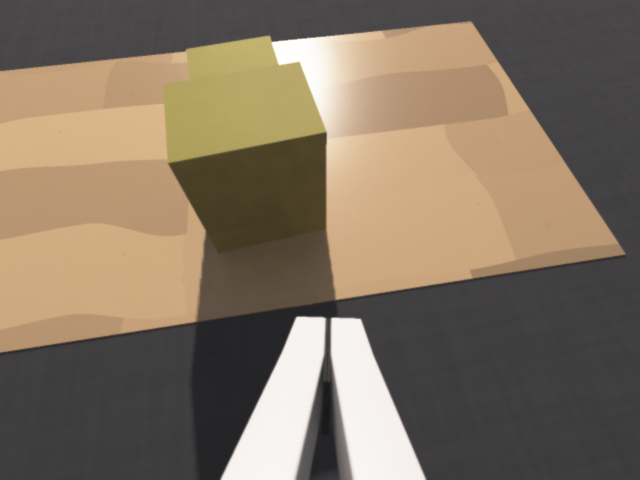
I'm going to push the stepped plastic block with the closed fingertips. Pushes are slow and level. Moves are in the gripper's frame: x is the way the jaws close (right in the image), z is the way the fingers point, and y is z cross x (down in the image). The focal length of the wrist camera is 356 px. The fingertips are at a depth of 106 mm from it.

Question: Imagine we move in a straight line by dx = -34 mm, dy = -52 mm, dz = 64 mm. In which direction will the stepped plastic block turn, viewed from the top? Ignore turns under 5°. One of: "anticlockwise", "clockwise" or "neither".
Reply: neither
